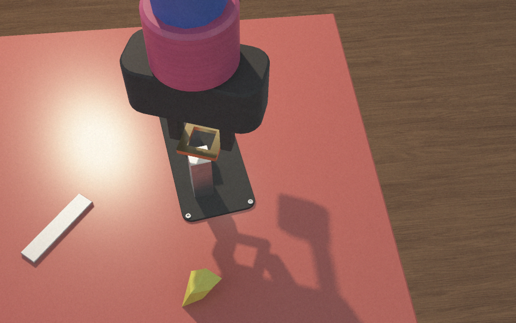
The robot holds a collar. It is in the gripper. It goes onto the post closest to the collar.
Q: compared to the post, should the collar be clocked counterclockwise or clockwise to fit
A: counterclockwise

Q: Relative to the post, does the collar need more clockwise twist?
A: No.

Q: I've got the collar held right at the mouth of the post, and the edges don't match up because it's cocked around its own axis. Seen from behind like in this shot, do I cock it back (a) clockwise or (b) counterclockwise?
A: b

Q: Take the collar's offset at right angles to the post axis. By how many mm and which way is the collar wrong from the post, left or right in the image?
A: 4 mm right
